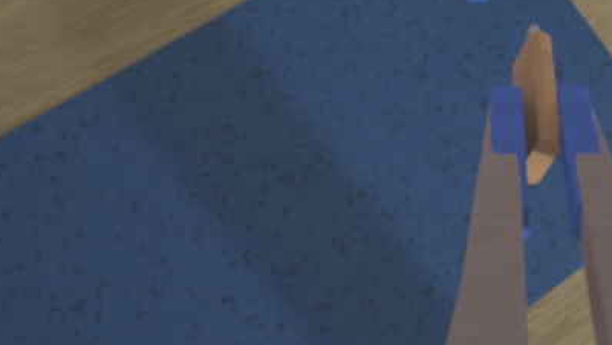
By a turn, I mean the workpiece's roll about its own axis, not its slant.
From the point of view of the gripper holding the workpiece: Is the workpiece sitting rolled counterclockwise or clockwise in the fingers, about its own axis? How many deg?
clockwise, 23°
